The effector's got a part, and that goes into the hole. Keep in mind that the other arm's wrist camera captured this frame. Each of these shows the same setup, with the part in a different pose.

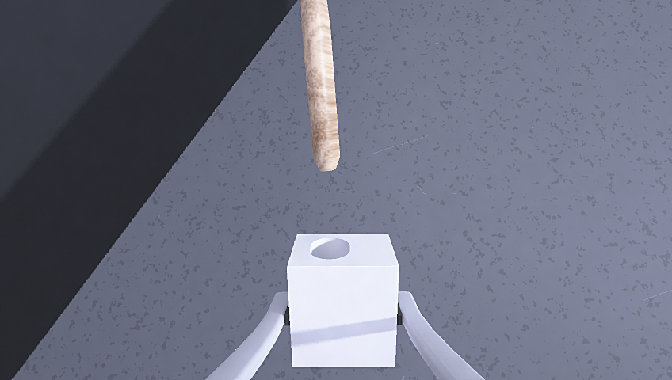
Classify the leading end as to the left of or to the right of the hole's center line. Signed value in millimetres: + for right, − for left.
-0.1
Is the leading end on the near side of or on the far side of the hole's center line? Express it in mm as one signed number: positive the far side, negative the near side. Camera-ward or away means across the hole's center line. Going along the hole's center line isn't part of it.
-5.6
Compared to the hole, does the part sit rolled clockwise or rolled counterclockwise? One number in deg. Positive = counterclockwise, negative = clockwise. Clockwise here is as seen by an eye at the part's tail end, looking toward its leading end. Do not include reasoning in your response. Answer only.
-24

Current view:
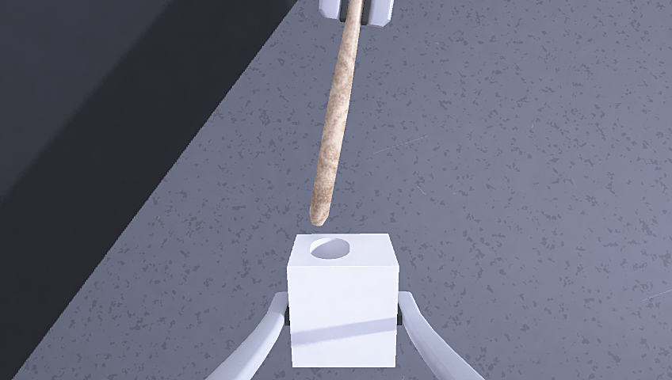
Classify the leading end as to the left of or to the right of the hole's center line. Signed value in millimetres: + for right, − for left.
-4.3
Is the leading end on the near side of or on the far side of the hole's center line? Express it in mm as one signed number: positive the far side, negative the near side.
5.2
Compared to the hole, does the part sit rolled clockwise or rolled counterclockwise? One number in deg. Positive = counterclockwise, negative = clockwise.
0

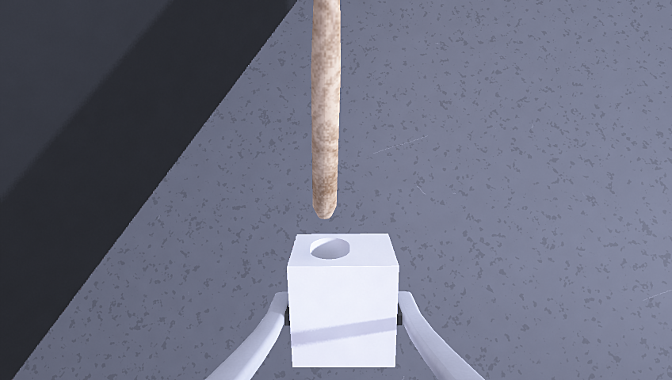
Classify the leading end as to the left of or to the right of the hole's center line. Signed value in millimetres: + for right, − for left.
-1.4
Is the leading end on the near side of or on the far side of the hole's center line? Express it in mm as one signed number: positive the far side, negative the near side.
-16.0
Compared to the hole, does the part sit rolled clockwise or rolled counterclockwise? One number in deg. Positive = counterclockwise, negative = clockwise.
0

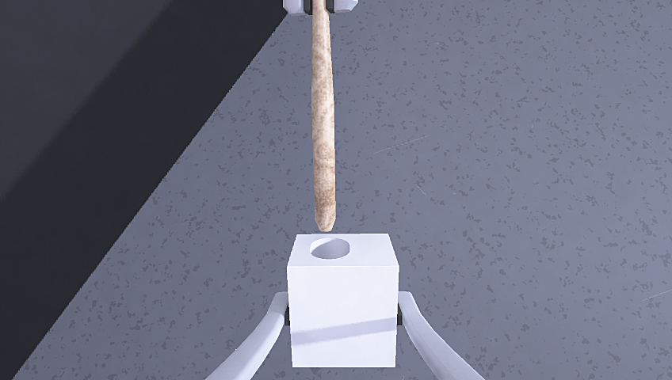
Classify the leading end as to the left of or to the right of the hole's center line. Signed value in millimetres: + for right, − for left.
-1.3
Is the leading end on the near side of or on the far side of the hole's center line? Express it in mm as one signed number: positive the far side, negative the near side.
-2.0
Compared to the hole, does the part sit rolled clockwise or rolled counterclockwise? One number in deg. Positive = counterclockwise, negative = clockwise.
0
